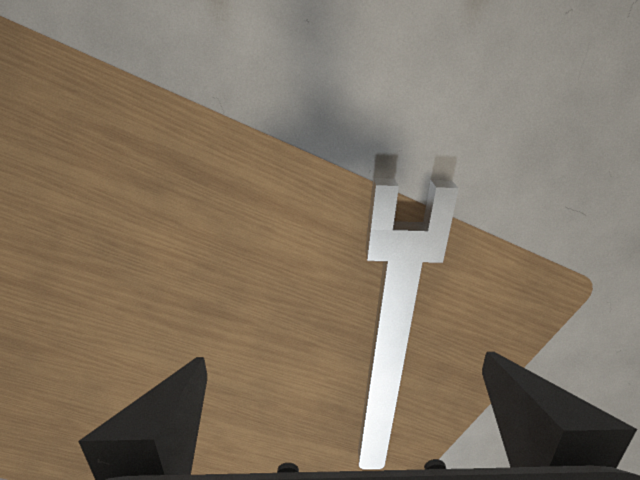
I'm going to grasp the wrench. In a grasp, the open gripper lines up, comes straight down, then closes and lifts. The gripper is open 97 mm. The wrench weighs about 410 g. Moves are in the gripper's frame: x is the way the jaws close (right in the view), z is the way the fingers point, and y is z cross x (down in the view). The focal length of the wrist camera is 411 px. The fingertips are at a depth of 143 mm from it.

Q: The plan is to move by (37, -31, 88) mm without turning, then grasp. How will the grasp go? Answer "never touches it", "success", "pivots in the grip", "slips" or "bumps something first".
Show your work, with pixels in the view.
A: Open fingertips: (311, 189) and (503, 186)
Their height above the table: 6 mm
Way in: clear.
The fingers overlap it by 5 mm from their tips.
Width at the pads: 40 mm
Once gripped, the pads press on it head-on.
Weight: about 410 g
Center of mass: (390, 338), 99 mm horizontally from the middle of where it's gripped
That's more twist than the pads can resist.
Answer: pivots in the grip
